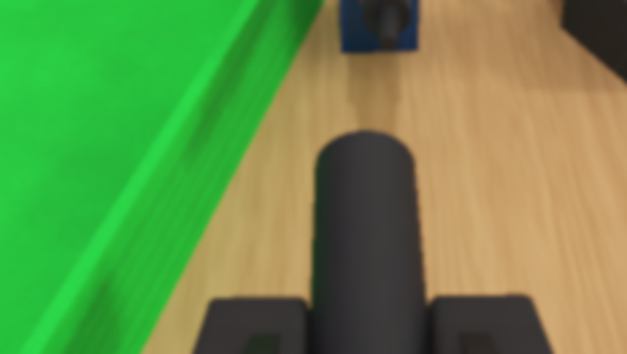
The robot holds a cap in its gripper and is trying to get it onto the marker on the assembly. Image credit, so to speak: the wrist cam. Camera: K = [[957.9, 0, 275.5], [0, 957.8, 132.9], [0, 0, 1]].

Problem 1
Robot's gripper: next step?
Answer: Move the cap 3.8 mm to the right. Then slide it straight on.

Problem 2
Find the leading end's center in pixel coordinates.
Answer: [364, 167]

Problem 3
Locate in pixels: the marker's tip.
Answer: [388, 43]

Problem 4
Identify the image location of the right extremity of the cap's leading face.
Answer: [416, 165]

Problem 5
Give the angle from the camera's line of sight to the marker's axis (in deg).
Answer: 34

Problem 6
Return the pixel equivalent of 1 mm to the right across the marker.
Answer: 7.1

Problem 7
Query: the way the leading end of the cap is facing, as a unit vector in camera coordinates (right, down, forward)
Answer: [0.05, -0.63, 0.77]

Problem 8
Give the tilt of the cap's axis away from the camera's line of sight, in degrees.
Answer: 41

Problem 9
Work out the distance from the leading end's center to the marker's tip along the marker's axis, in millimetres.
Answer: 26.6

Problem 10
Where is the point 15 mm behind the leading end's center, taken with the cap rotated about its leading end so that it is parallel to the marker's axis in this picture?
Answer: [367, 258]

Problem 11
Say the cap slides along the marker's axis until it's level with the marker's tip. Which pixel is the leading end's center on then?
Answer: [361, 44]
